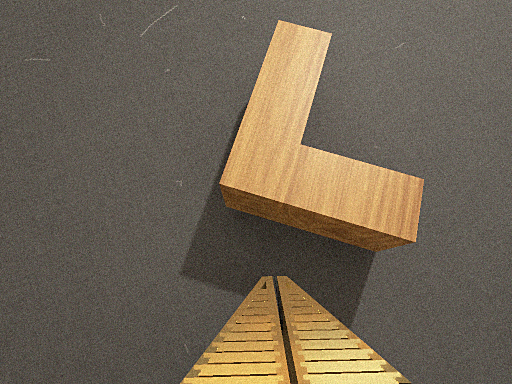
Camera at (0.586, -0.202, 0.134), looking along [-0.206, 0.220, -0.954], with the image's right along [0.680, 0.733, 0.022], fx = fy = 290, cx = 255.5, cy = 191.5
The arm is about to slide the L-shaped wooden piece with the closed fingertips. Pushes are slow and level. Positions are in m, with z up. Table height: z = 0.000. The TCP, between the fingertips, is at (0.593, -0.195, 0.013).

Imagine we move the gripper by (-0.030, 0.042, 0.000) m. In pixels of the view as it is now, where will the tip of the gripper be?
(294, 165)

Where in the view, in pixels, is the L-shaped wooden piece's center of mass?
(299, 151)

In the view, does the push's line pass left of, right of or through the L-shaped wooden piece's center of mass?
Through it

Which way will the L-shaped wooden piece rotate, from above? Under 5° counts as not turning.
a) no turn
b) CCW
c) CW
a
